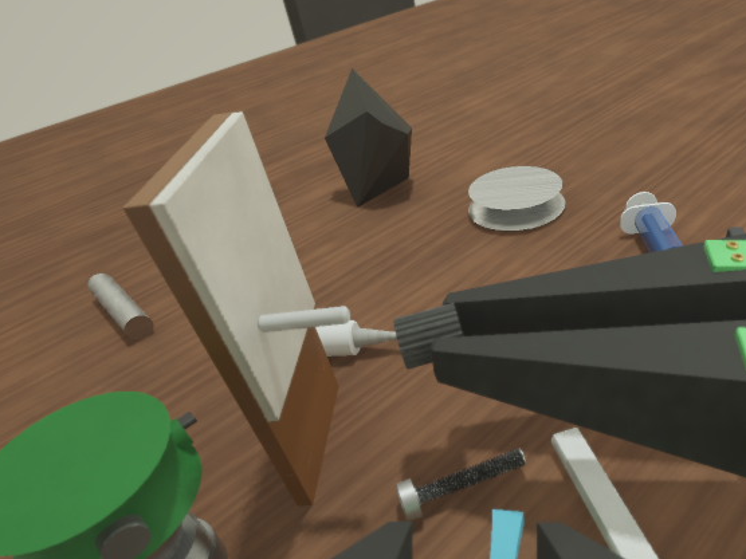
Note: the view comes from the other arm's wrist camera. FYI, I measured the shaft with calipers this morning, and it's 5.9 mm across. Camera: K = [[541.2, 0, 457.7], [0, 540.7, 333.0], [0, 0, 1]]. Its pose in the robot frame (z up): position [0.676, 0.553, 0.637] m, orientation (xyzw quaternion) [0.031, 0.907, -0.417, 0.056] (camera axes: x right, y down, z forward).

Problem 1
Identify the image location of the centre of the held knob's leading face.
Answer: (400, 344)
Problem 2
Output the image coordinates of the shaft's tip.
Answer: (348, 314)
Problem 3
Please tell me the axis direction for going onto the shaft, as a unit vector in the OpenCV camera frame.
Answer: [-0.99, 0.10, 0.08]
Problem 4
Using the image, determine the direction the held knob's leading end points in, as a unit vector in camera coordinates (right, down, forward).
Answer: [-0.97, 0.26, -0.02]
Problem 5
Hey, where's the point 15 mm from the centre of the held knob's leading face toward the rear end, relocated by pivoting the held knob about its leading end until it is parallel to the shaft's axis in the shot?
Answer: (439, 340)
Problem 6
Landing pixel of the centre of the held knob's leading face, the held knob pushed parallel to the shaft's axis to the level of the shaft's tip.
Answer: (370, 347)
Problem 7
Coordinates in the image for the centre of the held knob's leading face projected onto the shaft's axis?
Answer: (382, 311)
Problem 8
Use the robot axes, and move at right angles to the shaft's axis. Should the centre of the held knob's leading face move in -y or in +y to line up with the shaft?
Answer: +y
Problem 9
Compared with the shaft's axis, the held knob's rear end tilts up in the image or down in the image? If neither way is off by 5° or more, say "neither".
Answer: up
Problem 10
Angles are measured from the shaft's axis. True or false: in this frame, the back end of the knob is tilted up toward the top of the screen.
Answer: True
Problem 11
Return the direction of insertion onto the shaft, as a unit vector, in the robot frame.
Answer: [1.00, 0.00, 0.00]
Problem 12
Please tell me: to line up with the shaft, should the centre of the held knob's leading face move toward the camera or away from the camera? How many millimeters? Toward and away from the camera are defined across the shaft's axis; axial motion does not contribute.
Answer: 26.0 mm toward
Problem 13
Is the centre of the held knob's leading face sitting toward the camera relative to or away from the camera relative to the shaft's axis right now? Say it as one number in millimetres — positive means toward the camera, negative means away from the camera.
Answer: -26.0
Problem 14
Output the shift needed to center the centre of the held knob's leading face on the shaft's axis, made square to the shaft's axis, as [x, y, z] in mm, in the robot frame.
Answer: [0.0, 12.3, 26.0]
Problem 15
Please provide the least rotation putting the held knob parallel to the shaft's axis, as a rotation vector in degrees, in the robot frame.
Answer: [0, -3, -10]
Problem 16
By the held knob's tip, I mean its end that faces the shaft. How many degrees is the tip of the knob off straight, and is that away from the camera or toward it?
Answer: 6°, toward the camera
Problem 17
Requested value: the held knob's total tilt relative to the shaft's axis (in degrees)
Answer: 11
